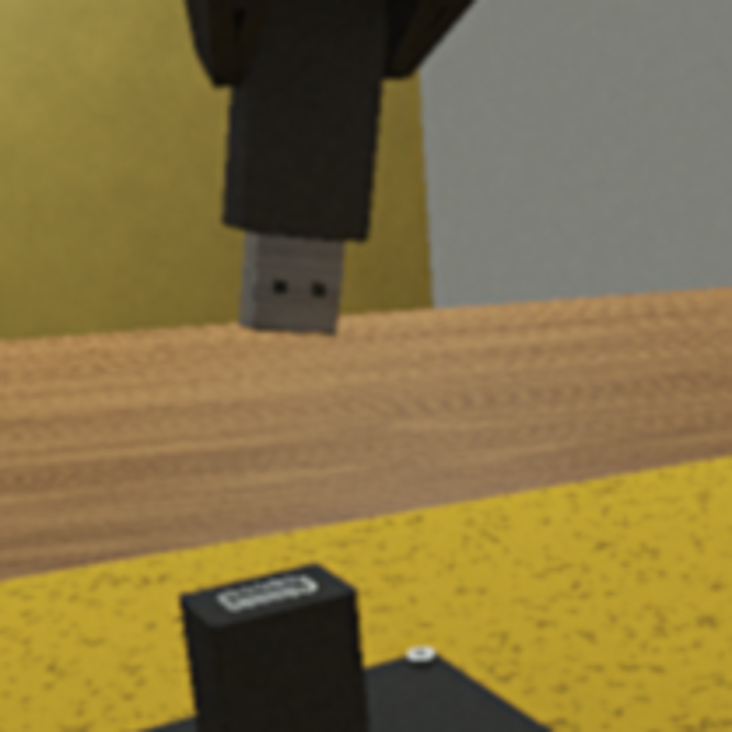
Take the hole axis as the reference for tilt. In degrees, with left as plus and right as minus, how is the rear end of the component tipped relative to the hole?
-10°

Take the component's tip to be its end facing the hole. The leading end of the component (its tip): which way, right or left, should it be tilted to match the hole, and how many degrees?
Right, 10°

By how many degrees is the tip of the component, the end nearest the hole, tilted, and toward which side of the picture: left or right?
10° to the left

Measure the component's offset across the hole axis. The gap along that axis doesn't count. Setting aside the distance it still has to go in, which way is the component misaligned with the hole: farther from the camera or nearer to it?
Nearer

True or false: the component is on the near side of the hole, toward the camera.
True

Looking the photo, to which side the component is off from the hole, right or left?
Right

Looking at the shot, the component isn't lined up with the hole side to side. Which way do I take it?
Left
